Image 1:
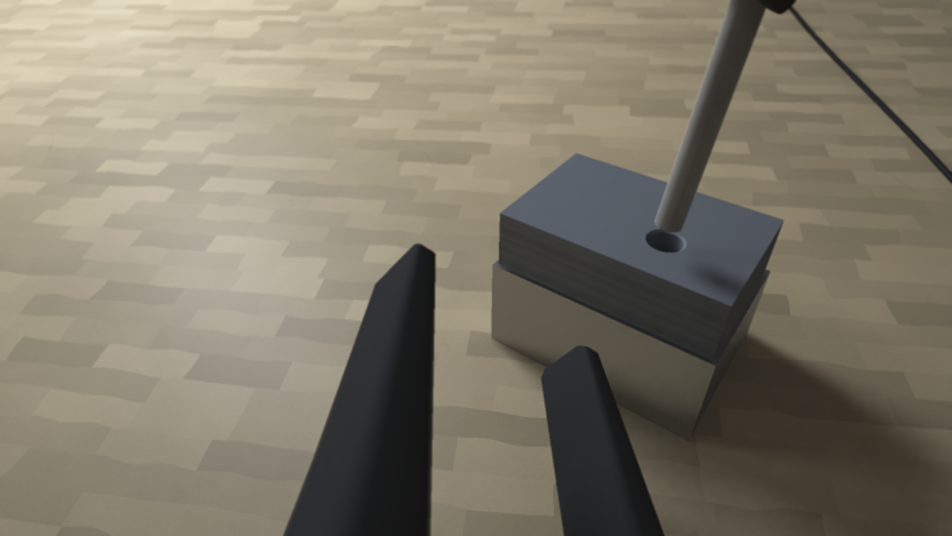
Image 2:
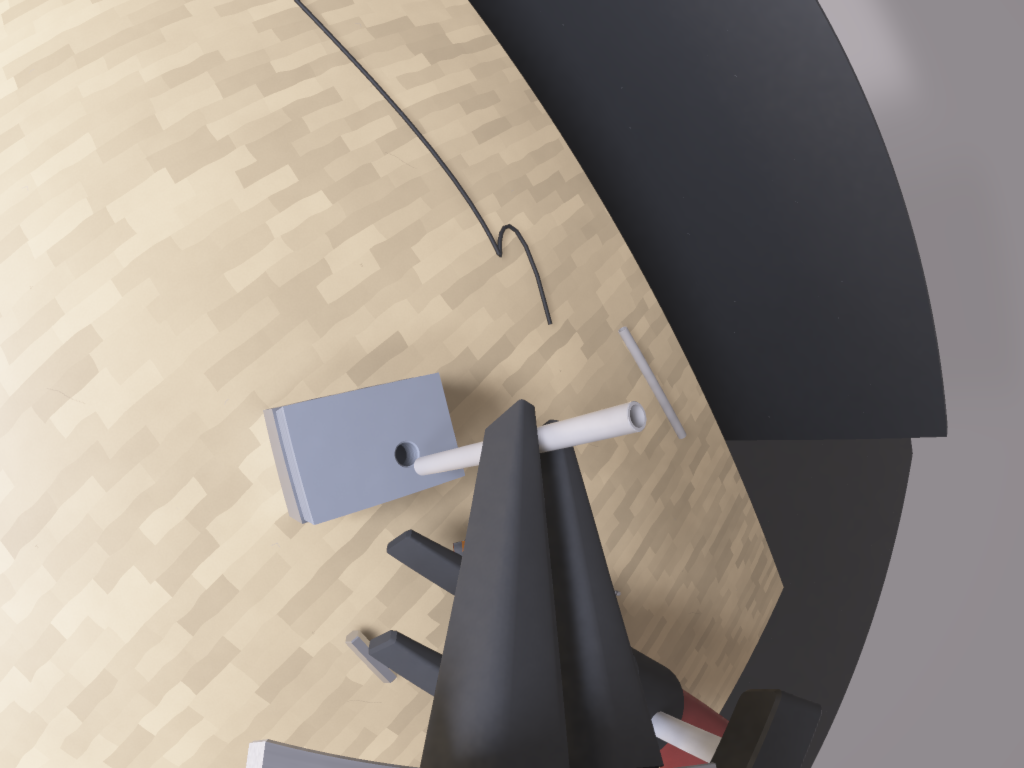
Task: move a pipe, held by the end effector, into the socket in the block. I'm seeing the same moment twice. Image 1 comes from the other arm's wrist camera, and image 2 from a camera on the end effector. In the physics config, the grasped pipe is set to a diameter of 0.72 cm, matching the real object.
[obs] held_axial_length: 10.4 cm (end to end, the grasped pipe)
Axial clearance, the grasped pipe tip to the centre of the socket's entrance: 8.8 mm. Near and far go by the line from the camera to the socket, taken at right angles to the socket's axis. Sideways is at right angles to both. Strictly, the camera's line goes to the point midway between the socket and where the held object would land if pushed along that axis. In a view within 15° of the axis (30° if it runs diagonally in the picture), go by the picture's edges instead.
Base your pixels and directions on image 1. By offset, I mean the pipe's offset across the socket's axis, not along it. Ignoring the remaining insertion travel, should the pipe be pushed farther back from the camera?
Yes.
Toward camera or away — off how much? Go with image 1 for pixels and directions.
5 mm toward the camera.
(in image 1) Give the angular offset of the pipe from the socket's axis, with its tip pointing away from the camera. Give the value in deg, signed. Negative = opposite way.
-3
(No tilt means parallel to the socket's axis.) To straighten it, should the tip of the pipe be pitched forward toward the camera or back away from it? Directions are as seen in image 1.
The tip should be pitched back away from the camera.
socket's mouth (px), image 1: (665, 240)
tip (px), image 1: (668, 224)
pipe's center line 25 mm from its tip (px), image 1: (700, 135)
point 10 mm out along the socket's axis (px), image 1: (673, 209)
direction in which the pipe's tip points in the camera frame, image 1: [-0.11, 0.78, 0.61]
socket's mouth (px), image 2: (407, 454)
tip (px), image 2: (422, 466)
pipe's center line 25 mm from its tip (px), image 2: (455, 459)
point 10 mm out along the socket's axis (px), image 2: (417, 453)
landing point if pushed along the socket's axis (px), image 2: (413, 466)
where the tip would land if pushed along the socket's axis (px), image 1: (662, 251)
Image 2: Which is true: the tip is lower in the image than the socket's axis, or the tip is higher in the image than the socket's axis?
lower
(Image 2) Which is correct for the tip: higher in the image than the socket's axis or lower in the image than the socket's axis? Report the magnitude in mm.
5 mm lower
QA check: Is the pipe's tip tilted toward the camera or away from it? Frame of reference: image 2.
The tip is tilted 3° toward the camera.
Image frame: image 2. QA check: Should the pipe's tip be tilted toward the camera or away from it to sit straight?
The tip should be tilted 3° away from the camera.
